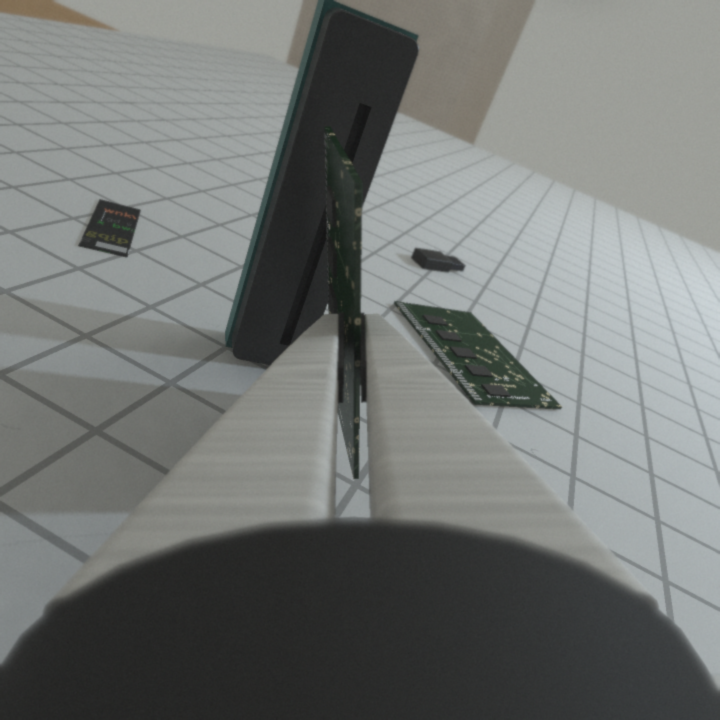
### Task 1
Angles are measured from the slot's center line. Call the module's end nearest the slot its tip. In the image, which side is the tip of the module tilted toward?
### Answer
Right

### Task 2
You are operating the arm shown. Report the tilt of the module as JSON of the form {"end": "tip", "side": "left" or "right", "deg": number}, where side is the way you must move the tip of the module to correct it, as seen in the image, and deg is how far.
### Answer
{"end": "tip", "side": "left", "deg": 2}

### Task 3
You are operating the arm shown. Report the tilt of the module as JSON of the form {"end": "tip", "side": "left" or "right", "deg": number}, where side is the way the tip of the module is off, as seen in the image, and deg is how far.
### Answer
{"end": "tip", "side": "right", "deg": 2}

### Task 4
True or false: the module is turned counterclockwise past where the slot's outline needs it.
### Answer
True

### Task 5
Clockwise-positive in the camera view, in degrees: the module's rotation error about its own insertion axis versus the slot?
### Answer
-19°

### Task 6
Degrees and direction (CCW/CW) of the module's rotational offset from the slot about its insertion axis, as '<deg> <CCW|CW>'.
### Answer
19 CCW

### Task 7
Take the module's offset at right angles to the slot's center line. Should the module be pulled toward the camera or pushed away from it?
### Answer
pulled

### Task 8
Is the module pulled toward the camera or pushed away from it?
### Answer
pushed

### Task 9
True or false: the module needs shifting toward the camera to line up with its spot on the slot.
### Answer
True
